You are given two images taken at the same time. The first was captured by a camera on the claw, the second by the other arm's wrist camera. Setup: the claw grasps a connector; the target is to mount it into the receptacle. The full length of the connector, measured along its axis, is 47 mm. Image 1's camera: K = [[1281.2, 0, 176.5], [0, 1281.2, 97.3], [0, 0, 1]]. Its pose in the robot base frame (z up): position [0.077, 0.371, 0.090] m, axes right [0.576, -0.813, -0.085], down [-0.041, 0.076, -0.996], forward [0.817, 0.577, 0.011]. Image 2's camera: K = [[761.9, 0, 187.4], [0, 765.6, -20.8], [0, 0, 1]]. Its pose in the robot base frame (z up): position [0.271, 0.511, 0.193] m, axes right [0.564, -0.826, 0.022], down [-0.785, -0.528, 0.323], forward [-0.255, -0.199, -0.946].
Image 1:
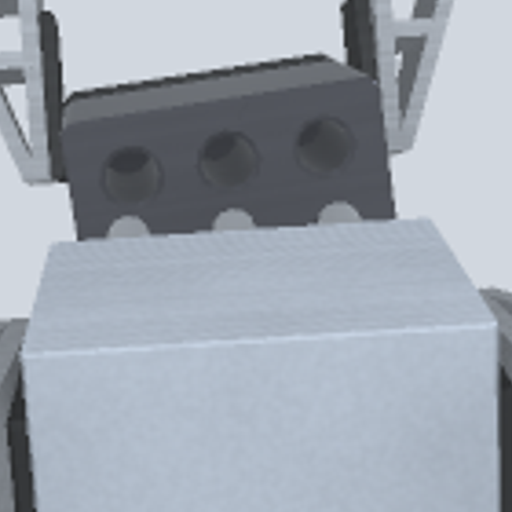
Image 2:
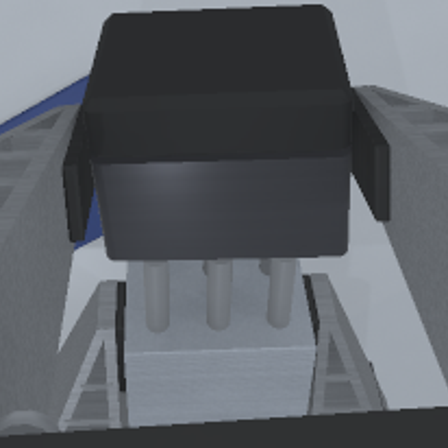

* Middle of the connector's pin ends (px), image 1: [236, 279]
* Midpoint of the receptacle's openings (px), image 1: [235, 209]
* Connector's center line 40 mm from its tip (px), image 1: [261, 445]
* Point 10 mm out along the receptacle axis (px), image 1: [245, 228]
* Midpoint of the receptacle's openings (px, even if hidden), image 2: [225, 199]
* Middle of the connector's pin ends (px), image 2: [218, 227]
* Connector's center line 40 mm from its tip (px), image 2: [214, 352]
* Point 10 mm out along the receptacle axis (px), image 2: [228, 240]
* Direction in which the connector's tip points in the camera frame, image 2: [0.00, -0.85, -0.53]
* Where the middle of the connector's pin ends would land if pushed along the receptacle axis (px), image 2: [214, 179]
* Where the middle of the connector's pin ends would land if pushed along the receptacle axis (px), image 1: [225, 252]
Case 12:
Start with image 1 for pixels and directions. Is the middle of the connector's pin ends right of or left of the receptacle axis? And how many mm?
Left, 1 mm
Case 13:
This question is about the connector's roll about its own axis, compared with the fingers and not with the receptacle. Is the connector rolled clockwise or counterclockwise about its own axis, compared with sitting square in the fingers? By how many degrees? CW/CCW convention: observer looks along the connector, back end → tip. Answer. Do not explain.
0°
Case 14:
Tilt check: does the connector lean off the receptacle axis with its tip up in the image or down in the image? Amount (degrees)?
Up, 5°
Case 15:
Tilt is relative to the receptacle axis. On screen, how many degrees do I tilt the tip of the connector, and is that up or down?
5°, down
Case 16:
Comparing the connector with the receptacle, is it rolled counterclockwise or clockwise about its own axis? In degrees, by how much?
Clockwise, 4°
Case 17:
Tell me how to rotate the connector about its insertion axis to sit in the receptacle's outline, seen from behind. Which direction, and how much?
Counterclockwise, 4 degrees
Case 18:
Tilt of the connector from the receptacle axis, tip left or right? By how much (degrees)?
Right, 4°
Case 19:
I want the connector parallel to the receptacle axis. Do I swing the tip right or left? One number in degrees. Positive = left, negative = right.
4
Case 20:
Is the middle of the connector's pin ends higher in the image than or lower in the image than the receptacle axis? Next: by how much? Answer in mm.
Lower, 5 mm
